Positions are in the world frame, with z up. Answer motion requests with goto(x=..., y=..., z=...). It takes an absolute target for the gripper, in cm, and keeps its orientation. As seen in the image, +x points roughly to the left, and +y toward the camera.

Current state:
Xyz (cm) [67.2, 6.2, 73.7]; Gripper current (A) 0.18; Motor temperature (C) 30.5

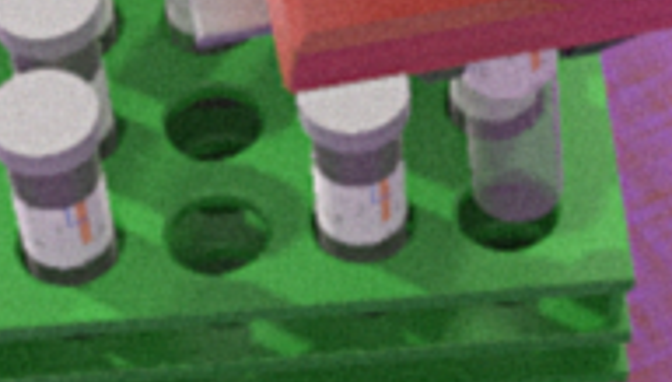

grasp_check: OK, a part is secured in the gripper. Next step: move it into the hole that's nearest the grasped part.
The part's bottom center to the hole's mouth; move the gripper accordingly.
goto(x=67.4, y=5.2, z=71.7)
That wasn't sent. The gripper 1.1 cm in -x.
goto(x=66.1, y=6.2, z=73.7)
